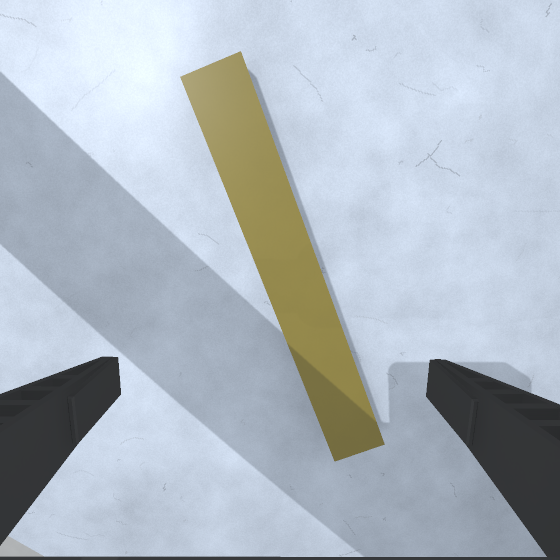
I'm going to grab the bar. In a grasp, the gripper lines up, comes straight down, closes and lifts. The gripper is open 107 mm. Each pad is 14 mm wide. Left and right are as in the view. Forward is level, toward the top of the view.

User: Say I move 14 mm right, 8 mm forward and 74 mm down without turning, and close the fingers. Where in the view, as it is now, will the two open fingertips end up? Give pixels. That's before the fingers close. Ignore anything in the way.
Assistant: (203, 301) and (395, 303)

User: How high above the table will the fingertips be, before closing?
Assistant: 19 mm

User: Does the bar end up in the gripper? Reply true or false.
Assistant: false

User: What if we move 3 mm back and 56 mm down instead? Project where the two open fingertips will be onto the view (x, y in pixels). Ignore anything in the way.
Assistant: (169, 330) and (378, 332)

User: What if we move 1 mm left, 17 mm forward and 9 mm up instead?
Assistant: (99, 339) and (442, 342)
